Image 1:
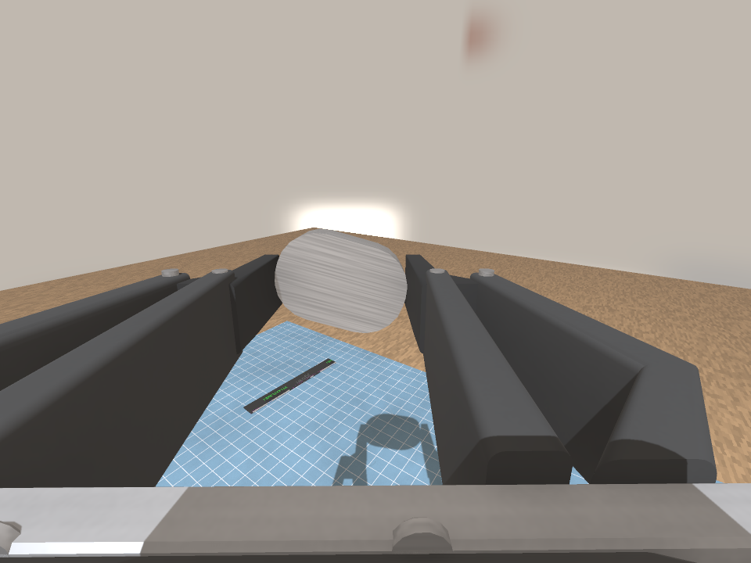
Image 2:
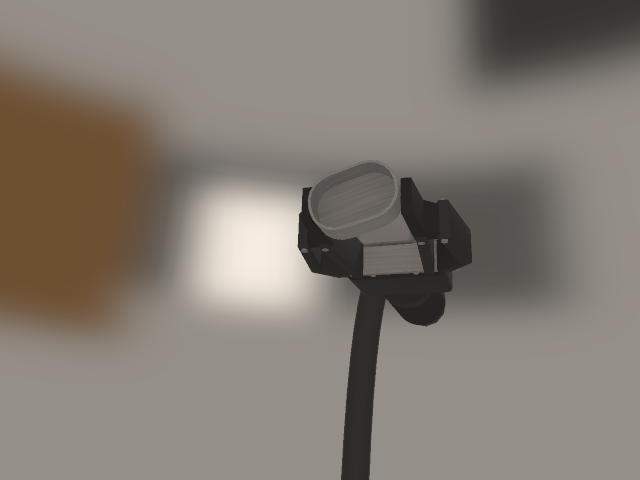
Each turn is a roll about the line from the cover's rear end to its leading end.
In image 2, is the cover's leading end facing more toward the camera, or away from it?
Toward

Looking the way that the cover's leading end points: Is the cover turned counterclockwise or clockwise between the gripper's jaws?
Clockwise
